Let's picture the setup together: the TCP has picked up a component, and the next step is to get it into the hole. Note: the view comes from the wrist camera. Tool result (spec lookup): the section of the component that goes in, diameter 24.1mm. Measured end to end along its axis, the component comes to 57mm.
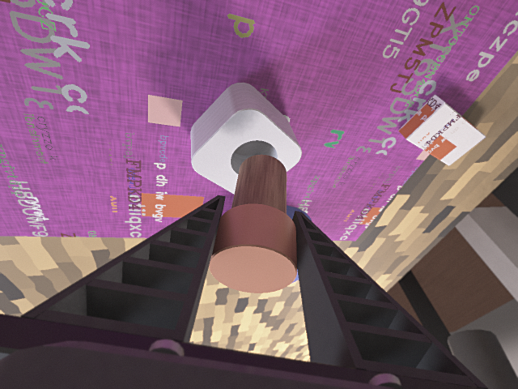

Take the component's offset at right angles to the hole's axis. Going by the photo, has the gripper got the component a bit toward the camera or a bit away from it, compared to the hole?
A bit toward the camera, 5.6 mm.

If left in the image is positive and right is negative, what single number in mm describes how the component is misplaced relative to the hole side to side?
-2.7 mm

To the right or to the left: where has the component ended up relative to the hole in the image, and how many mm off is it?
To the right, 2.7 mm

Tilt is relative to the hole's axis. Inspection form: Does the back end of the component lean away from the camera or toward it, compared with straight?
The back end leans 6.1° toward the camera.

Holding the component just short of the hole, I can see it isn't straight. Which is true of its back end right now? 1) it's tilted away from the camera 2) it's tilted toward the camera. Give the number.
2

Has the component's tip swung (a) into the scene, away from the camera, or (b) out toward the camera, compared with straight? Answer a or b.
a

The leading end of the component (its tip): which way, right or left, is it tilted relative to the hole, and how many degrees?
Right, 13.7°

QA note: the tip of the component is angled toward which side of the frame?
Right

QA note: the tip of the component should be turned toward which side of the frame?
Left
